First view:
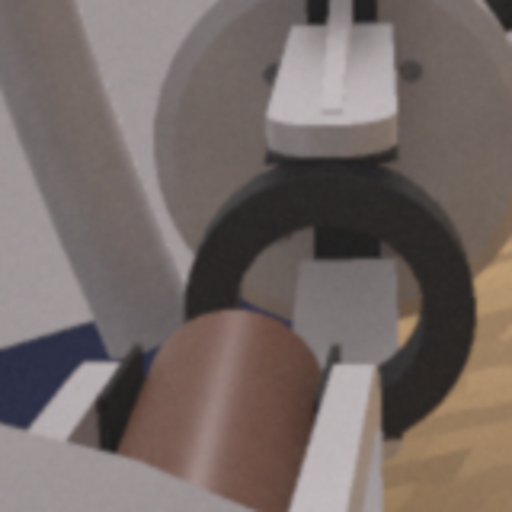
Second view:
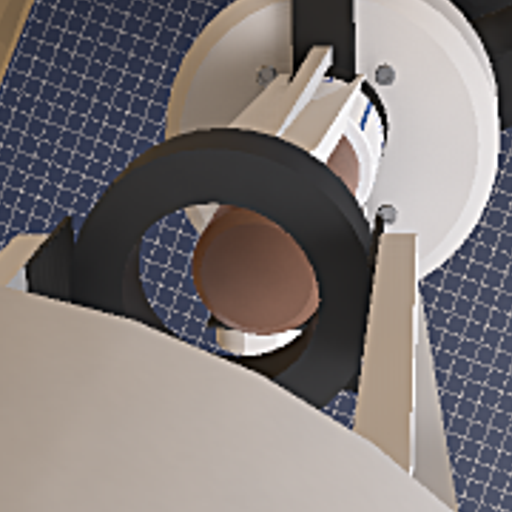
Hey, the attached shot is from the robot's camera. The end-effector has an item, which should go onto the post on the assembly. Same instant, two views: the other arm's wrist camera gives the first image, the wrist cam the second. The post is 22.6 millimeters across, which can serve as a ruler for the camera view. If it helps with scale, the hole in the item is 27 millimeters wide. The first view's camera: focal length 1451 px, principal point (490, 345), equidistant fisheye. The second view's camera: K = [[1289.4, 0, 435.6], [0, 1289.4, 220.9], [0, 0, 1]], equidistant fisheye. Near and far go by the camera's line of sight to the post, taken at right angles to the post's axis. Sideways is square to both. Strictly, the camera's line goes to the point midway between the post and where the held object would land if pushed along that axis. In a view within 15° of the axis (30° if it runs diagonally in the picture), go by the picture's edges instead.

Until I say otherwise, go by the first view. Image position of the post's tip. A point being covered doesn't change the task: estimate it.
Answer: (238, 391)
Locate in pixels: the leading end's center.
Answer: (329, 317)
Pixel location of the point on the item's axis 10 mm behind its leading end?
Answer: (331, 294)
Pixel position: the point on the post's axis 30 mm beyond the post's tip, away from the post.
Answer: (255, 317)
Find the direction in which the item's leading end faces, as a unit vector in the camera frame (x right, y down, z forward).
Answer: [0.08, 0.36, -0.93]
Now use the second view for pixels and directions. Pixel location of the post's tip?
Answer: (256, 277)
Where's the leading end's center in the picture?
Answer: (231, 270)
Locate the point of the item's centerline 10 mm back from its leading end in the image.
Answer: (220, 297)
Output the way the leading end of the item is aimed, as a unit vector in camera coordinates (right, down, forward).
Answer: [0.01, -0.33, 0.94]
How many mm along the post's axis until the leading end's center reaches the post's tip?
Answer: 25.0 mm
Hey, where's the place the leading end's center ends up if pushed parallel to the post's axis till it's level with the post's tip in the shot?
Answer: (260, 212)
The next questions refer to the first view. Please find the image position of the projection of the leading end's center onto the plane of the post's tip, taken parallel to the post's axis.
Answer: (324, 379)
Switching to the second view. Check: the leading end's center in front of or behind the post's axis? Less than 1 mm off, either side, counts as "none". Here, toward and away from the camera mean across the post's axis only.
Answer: in front
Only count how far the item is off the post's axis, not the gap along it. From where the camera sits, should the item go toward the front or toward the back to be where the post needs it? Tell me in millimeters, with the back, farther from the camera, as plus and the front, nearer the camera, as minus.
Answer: +10.4 mm
